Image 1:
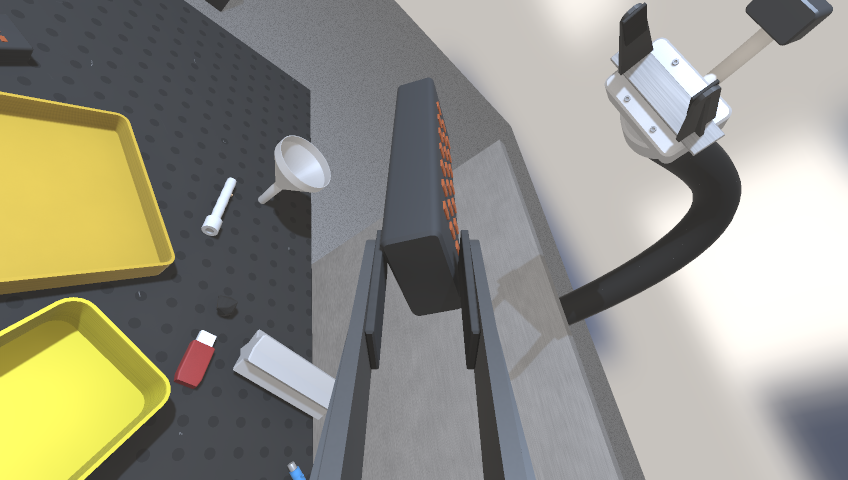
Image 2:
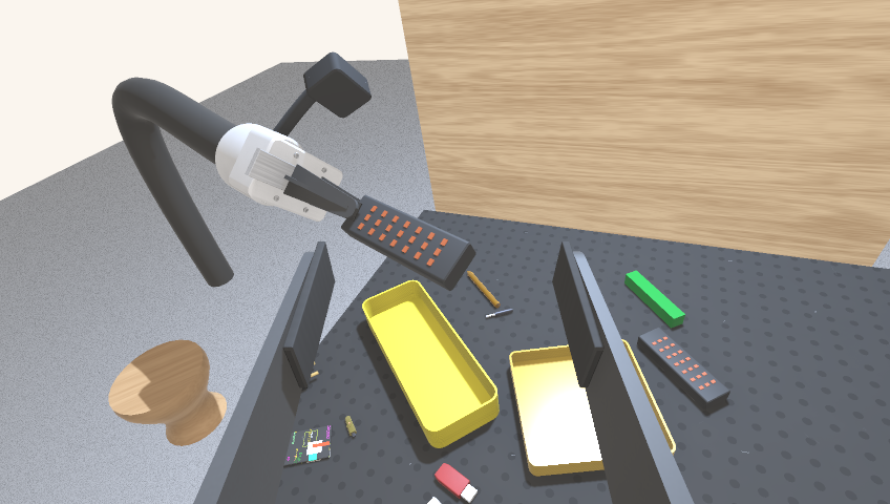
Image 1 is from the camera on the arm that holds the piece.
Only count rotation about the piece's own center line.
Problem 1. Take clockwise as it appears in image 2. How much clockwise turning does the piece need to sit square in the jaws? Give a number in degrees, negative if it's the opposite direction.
-16

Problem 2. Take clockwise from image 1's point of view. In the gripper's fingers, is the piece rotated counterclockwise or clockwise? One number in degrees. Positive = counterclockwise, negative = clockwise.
+16

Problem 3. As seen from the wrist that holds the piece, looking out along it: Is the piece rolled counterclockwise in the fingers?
yes

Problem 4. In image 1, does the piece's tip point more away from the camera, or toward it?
away

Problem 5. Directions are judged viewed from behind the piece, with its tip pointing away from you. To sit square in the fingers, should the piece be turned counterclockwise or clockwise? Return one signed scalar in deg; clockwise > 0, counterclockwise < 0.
+16
